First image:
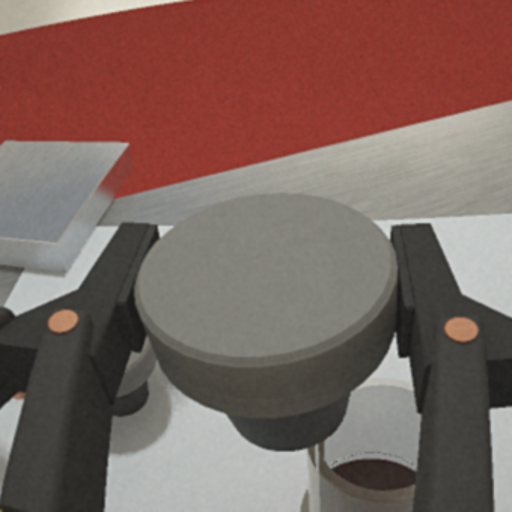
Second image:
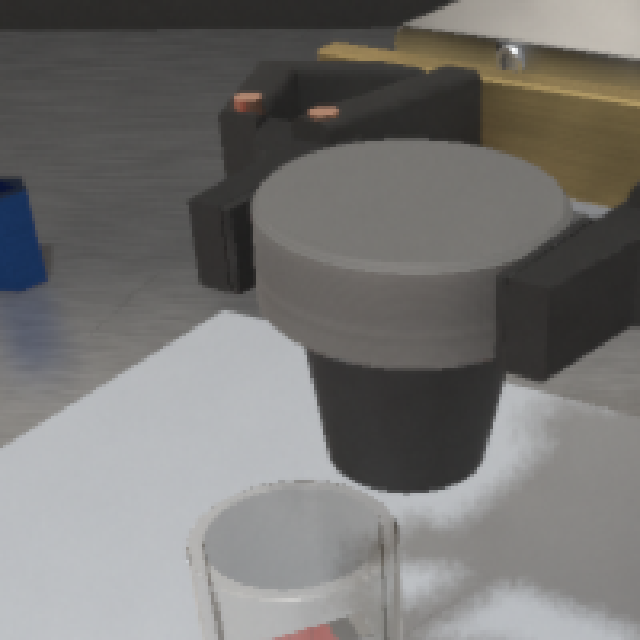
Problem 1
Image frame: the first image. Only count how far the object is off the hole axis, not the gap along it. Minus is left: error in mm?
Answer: -21.0 mm
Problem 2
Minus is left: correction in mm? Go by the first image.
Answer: 21.0 mm
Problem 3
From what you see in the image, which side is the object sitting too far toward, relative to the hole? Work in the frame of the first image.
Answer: The left
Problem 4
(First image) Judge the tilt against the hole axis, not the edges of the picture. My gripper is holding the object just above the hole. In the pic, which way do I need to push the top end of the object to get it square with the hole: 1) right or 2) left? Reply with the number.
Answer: 1
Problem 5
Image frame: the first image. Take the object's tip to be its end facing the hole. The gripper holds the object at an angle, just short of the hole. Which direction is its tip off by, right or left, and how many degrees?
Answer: Right, 3 degrees
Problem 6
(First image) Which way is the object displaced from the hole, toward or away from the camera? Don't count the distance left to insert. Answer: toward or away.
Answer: toward
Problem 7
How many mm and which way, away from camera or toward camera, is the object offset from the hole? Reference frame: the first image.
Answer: 5.8 mm toward the camera.
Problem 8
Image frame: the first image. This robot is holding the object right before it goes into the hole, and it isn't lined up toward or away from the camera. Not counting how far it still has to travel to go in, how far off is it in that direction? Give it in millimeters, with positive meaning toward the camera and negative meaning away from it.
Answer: +5.8 mm
